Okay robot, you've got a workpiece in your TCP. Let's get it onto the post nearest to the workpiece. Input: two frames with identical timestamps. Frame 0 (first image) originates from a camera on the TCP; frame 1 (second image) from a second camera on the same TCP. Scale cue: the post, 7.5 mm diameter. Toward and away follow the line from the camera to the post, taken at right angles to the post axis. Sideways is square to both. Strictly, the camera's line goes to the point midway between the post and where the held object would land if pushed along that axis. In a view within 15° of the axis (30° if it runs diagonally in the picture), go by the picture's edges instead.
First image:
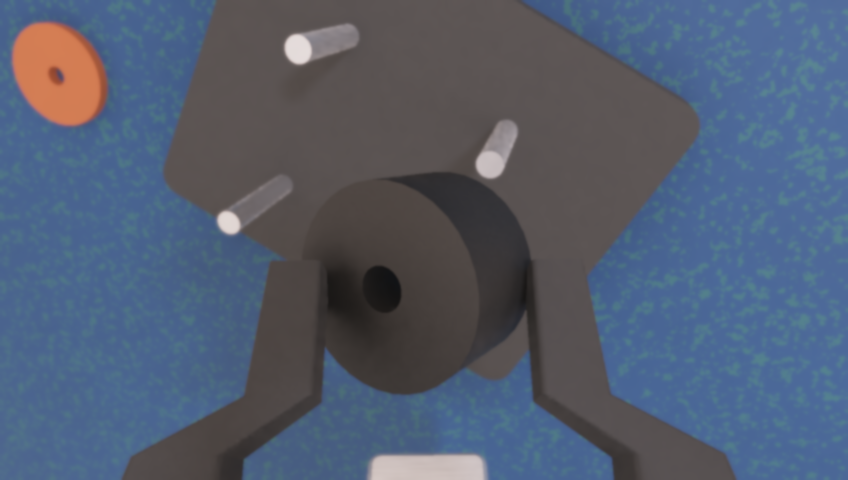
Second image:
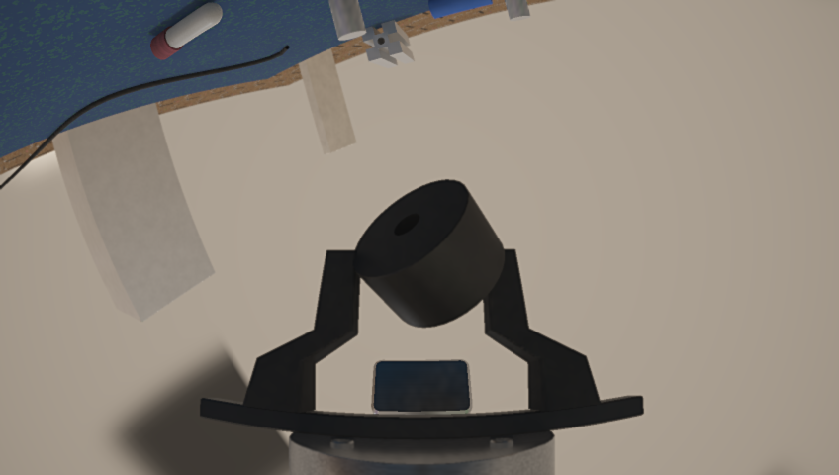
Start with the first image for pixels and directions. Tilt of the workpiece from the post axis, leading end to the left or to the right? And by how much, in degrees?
Right, 22°

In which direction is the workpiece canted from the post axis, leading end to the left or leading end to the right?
Right
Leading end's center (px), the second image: [406, 224]
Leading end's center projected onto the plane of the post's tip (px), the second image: [354, 29]
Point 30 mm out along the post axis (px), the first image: [472, 202]
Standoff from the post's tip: 52 mm

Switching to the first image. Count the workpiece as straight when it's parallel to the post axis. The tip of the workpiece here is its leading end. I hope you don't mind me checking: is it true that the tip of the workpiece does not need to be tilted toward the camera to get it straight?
No

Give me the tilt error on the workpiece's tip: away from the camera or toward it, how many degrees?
Away from the camera, 3°
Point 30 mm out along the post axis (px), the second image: [380, 142]
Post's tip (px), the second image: [352, 35]
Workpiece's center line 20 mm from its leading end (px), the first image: [385, 287]

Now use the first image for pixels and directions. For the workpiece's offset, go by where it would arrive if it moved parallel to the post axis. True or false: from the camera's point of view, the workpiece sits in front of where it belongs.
False

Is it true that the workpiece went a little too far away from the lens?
Yes
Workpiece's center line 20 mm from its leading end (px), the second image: [445, 272]
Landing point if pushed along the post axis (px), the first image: [483, 183]
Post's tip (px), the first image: [489, 164]
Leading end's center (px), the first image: [445, 265]
